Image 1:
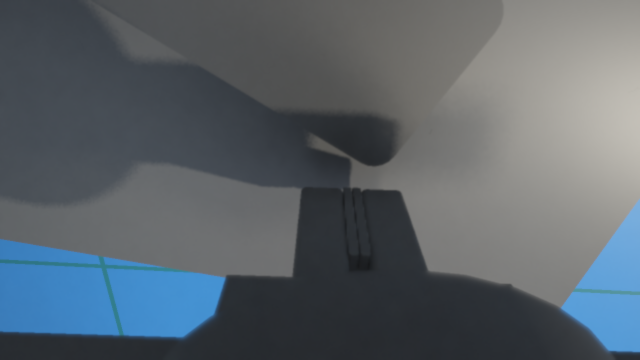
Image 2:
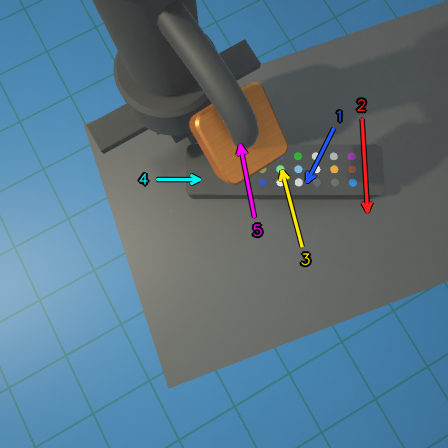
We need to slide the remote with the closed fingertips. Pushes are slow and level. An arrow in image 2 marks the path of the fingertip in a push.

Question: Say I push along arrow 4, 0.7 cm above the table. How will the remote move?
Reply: It slides along with almost no turn.

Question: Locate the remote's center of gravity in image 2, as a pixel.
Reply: (282, 172)
